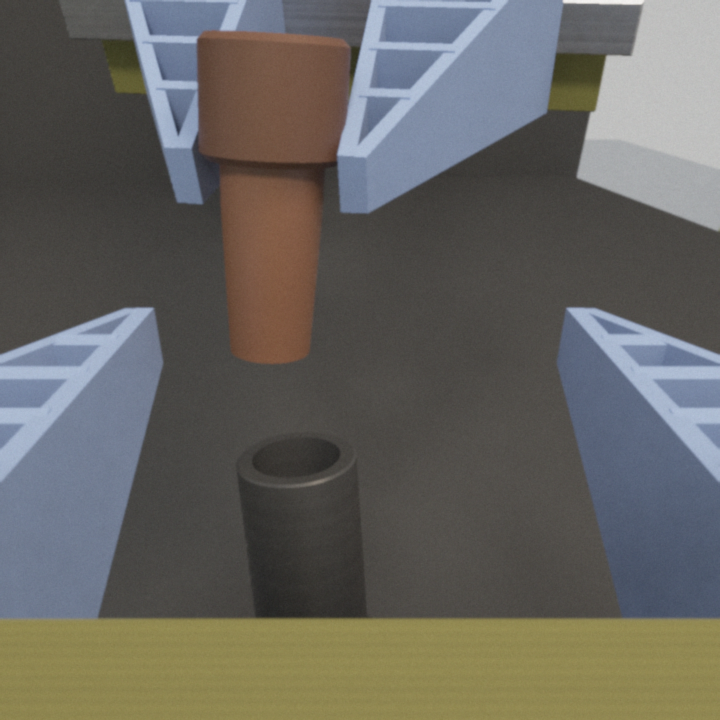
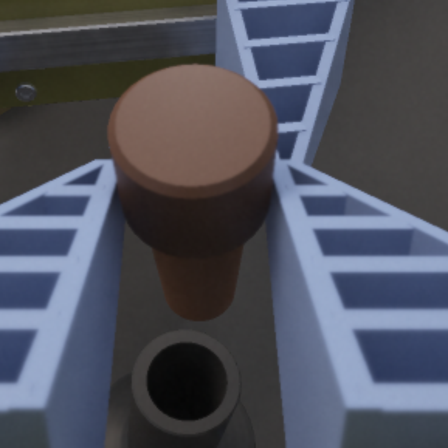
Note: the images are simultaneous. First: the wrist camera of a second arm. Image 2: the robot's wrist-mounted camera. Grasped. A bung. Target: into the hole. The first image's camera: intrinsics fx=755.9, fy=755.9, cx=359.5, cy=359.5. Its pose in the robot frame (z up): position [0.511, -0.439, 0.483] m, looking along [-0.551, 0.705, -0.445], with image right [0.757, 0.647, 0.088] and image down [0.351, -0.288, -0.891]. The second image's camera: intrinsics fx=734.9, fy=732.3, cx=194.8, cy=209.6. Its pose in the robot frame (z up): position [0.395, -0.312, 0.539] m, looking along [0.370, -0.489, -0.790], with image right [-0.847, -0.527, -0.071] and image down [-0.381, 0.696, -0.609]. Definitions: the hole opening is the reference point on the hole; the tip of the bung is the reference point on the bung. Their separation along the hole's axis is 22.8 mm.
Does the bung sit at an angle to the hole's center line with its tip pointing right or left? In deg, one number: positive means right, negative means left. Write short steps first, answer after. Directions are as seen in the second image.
Tip at [199, 288]
30 mm back along its center line: [195, 191]
If it were straight, that would be at [221, 193]
The difference has a component of 25.5 px left
At about 7.34 px/mm, that's 25.5 / 7.34 = 3.5 mm
Its tail end leans asin(3.5 / 30) = 7° that way, so its tip points right
Final answer: 7
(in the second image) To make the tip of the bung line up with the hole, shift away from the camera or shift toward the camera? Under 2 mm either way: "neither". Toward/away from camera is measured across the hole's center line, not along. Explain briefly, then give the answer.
The second image: tip at [199, 288], hole at [187, 380]
The first image: tip at [270, 349], hole at [296, 456]
Let g be the gap along the axis, d the offset away from the second image's camera, and s the offset to the right in the second image
s ≈ -1.8 mm
In the second image it looks 15.4 mm out along the axis: 0.33 g + 0.94 d + 0.02 s = 15.4
In the first image it looks 16.8 mm out along the axis: 0.9 g - 0.39 d + 0.21 s = 16.8
Solving: g = 22.7 mm, d = 8.4 mm
Final answer: Toward
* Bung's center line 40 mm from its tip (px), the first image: [274, 74]
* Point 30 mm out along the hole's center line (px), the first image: [280, 290]
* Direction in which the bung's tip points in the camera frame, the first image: [-0.05, 0.93, 0.36]
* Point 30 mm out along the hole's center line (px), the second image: [203, 317]
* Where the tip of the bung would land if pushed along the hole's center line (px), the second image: [188, 338]
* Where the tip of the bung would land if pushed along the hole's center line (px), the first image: [283, 479]
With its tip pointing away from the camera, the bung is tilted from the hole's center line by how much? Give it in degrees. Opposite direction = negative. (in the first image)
2
